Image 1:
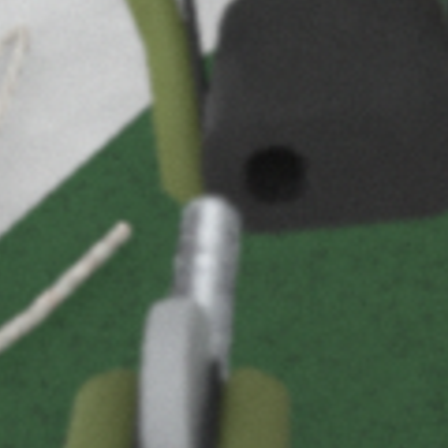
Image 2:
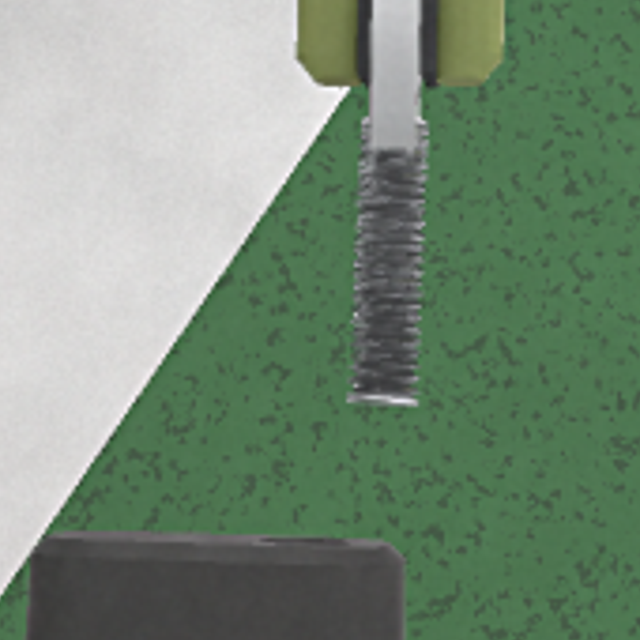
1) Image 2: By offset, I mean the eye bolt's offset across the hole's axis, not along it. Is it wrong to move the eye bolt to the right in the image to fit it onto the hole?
Yes

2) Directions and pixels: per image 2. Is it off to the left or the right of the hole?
right

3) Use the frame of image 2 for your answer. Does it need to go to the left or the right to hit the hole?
left

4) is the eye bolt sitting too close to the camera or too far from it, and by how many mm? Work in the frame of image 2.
too close to the camera, 2 mm

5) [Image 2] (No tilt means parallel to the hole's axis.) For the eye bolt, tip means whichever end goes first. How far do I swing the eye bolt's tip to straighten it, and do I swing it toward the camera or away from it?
3°, away from the camera

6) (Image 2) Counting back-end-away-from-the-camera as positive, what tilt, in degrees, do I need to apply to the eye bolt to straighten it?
-3 degrees

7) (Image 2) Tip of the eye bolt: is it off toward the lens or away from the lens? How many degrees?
Toward the lens, 3°
